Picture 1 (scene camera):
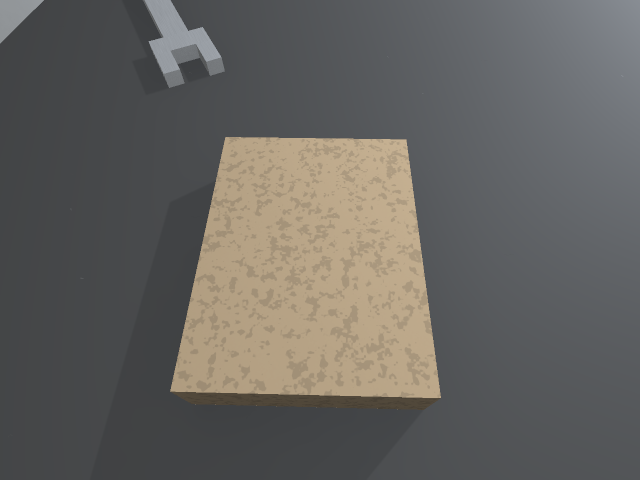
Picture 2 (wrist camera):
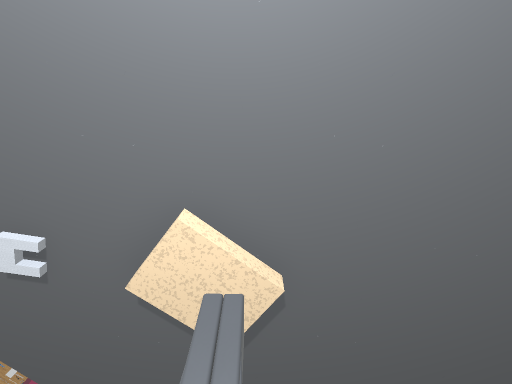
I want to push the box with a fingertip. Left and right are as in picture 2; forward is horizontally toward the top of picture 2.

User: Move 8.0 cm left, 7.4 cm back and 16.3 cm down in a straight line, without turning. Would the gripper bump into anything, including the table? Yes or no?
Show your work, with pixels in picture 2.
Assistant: Path of the gripper's tip: (224, 315) to (161, 257)
Height above the table: 16.8 cm to 0.5 cm
After 17.4 cm, a finger hits the box at (161, 251).
Answer: Yes
